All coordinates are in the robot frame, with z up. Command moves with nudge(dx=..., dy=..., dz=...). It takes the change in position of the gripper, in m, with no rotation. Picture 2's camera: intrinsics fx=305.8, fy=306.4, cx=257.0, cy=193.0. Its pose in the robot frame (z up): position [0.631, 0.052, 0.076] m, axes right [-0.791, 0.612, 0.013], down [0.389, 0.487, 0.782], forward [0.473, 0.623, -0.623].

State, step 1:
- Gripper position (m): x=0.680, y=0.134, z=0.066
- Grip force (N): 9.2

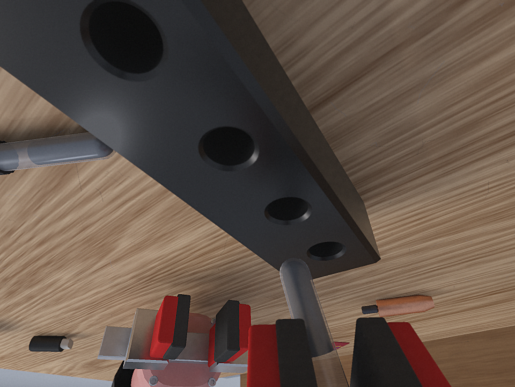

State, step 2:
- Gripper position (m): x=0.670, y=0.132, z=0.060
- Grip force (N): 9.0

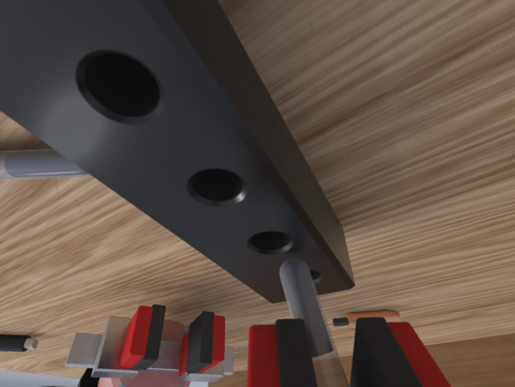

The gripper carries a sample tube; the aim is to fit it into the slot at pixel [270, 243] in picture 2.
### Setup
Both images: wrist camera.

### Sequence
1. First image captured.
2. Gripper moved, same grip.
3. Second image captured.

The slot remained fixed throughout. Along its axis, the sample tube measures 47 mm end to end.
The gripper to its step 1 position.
nudge(dx=0.010, dy=0.002, dz=0.006)
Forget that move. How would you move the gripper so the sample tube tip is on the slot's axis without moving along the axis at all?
nudge(dx=0.000, dy=-0.010, dz=0.000)
